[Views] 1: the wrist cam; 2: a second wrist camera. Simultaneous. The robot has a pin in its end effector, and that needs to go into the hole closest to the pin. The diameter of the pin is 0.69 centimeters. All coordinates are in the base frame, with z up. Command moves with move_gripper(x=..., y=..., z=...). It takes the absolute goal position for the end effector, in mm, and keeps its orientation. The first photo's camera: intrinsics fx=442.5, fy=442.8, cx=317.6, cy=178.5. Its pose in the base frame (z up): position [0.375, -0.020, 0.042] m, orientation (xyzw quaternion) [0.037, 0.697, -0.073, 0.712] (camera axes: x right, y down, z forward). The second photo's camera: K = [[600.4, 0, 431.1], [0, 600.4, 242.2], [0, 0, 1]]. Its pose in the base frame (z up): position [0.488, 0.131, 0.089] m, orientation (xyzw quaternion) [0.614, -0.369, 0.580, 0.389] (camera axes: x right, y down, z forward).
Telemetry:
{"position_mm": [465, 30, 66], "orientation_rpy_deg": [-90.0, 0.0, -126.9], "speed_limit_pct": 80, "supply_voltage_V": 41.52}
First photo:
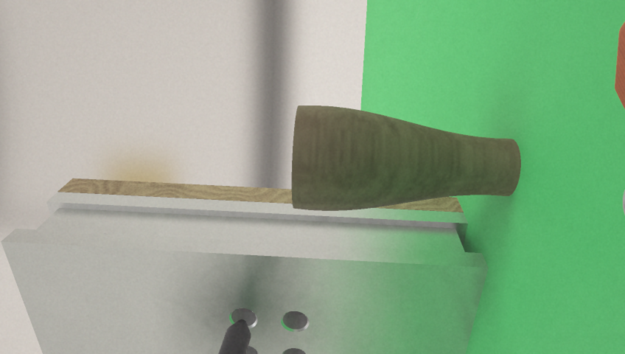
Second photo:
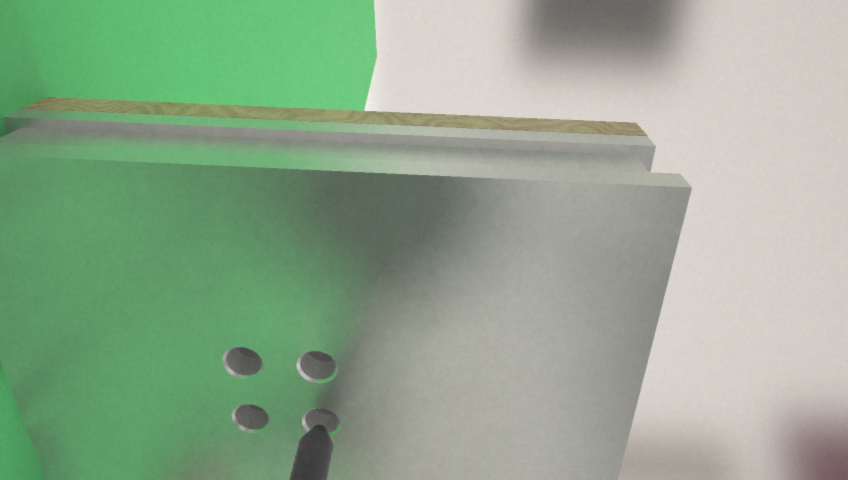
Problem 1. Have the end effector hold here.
move_gripper(x=465, y=30, z=66)

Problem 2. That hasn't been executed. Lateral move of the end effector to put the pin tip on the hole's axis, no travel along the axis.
move_gripper(x=465, y=30, z=66)
